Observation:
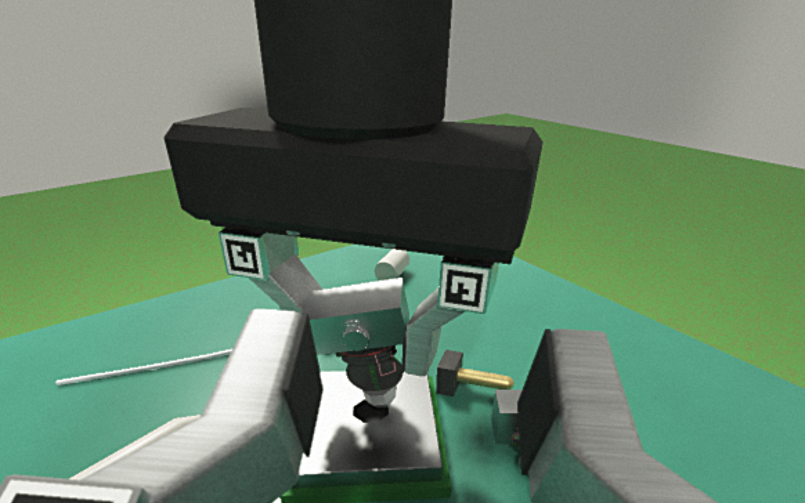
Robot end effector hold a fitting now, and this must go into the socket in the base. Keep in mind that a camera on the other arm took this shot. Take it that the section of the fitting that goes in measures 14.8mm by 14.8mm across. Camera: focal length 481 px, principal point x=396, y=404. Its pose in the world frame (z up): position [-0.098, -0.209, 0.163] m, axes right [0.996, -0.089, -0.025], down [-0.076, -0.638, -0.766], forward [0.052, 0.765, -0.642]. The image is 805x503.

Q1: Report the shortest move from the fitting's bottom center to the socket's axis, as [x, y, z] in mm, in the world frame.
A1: [-6.4, -3.2, 0.0]

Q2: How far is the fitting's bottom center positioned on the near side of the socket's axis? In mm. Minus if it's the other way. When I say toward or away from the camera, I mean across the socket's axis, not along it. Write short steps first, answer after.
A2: Bottom at x=383, y=400, socket at x=370, y=410
Gap along the axis ≈ 2.9 mm
Pushed straight in, it lands at x=383, y=404
Its miss has a component of 4.5 px to the far side
Scale that way ≈ 1.35 px/mm
Offset = 4.5 / 1.35 = 3.3 mm
So: -3.3

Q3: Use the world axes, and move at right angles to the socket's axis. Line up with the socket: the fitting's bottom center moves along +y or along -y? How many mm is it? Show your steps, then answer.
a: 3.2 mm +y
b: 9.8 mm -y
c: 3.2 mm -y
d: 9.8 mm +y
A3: Move right ≈ -6.3 mm, along [1.00, -0.01, 0.00]
Move to the far side ≈ -3.3 mm, along [0.01, 1.00, 0.00]
y: -6.3 × -0.01 + -3.3 × 1.0 = -3.2 mm
So: c

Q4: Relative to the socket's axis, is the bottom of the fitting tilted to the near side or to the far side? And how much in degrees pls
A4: 6 degrees to the far side

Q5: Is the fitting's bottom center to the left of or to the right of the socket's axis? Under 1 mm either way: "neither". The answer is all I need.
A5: right

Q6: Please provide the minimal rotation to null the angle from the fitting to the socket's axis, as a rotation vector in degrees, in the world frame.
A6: [-6, 10, 0]

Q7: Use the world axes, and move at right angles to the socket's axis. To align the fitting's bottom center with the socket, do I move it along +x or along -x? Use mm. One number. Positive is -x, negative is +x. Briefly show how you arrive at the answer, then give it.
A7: Move right ≈ -6.3 mm, along [1.00, -0.01, 0.00]
Move to the far side ≈ -3.3 mm, along [0.01, 1.00, 0.00]
x: -6.3 × 1.0 + -3.3 × 0.01 = -6.3 mm
So: 6.3

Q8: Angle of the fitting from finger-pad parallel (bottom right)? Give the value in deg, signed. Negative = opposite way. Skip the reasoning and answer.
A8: 9

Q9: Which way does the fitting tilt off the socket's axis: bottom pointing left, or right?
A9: right

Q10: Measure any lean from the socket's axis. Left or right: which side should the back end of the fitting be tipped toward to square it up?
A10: Right
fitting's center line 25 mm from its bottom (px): x=371, y=361
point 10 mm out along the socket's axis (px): x=369, y=393
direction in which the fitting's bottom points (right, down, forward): [0.19, 0.67, 0.71]
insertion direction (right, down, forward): [0.03, 0.77, 0.64]
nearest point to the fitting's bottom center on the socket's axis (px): x=370, y=405
